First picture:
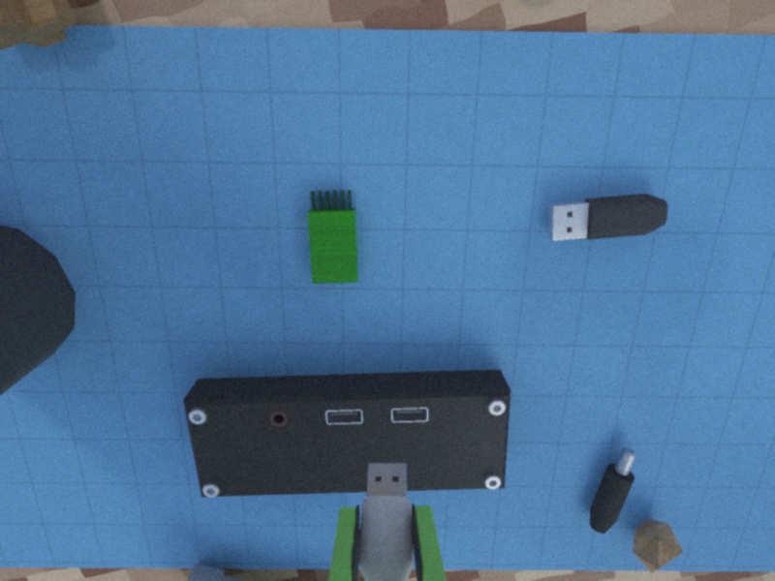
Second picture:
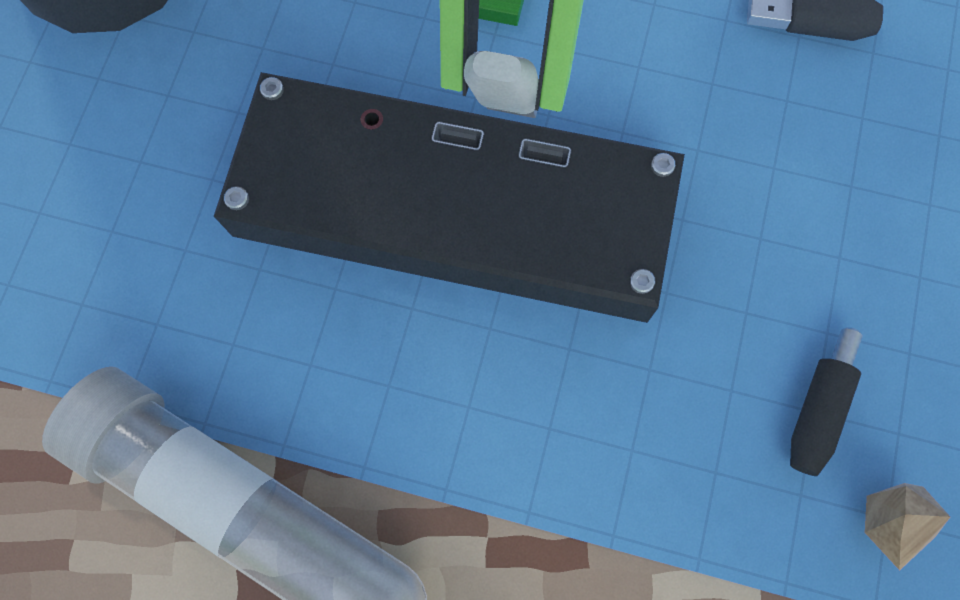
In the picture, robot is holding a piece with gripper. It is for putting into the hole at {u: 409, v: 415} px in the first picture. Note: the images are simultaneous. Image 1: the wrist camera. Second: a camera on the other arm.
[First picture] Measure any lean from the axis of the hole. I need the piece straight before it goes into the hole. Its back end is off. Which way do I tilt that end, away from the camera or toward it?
Toward the camera.

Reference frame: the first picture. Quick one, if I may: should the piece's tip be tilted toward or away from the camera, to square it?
Away

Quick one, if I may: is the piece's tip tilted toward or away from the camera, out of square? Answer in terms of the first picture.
Toward

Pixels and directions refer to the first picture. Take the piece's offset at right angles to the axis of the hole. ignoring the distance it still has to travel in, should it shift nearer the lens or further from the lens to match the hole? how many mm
nearer the lens, 1.5 mm

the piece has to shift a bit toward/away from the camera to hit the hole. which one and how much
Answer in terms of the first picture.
toward, 1.5 mm

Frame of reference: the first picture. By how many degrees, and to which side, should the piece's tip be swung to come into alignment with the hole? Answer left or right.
3 degrees, left

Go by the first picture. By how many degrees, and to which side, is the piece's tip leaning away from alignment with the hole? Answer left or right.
3 degrees, right

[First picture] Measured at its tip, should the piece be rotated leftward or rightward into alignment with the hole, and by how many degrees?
Leftward, 3°

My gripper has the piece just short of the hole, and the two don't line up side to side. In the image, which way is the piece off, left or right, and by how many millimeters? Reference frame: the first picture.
Left, 8.8 mm

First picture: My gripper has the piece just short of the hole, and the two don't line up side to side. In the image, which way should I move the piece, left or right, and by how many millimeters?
Right, 8.8 mm
